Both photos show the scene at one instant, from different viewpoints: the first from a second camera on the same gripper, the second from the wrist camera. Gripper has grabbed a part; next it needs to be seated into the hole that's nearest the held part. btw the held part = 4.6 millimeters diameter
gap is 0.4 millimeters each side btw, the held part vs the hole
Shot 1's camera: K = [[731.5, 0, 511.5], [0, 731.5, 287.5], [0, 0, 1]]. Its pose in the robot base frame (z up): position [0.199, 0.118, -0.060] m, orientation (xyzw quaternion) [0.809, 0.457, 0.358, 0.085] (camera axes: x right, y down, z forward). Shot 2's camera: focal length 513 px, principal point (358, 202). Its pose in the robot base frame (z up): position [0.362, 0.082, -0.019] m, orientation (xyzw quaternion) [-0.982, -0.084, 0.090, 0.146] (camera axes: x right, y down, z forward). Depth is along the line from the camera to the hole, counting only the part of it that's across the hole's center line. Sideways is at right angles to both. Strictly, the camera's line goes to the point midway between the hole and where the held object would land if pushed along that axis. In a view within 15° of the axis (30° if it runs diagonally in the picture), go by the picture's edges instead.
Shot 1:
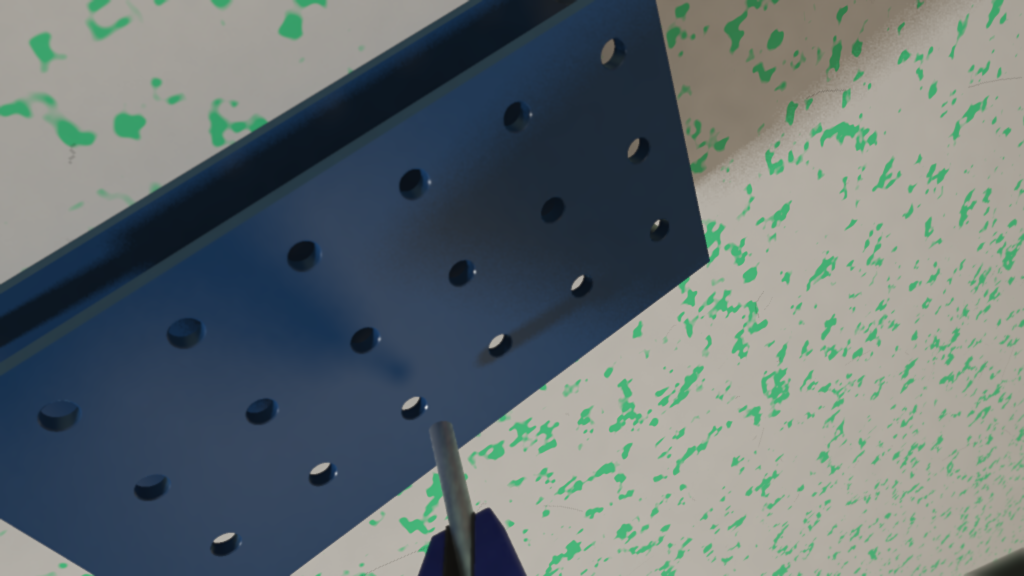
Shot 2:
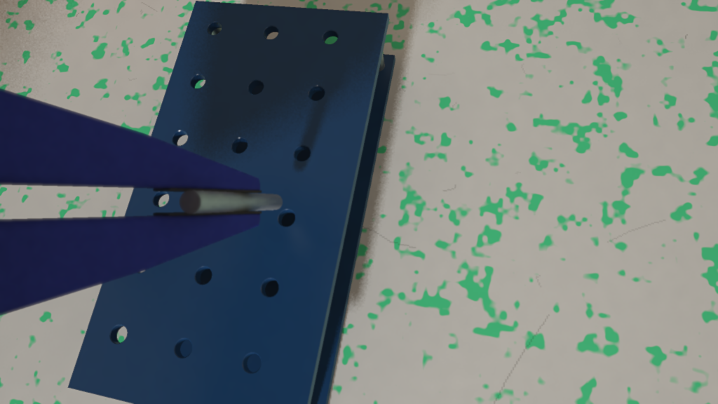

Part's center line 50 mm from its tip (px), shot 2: (192, 202)
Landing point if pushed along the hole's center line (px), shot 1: (420, 399)
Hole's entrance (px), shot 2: (286, 217)
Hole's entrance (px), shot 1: (414, 408)
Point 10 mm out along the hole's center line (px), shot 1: (435, 438)
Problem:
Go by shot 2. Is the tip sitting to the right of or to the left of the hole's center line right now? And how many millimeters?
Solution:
Left, 0.7 mm
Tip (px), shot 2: (275, 202)
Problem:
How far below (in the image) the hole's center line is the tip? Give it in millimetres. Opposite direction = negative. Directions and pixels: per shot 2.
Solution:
-2.1
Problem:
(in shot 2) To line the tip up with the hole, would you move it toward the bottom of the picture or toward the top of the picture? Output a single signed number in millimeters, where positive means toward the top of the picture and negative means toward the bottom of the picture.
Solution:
-2.1
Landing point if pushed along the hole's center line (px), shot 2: (284, 211)
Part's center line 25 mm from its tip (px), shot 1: (466, 542)
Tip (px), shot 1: (440, 428)
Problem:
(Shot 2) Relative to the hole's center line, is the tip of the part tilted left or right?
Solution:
Right
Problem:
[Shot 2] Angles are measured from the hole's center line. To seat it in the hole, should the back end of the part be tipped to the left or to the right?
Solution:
right
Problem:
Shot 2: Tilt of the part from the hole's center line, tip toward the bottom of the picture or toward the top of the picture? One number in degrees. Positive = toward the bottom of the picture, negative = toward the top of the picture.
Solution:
-18
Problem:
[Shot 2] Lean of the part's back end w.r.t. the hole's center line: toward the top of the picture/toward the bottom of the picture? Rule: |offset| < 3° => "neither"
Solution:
Down
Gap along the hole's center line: 9.9 mm
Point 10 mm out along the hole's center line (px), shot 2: (277, 208)
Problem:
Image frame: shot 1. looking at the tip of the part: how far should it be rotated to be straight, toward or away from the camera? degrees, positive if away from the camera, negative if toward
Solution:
+2°
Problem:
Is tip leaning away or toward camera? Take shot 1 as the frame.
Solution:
toward
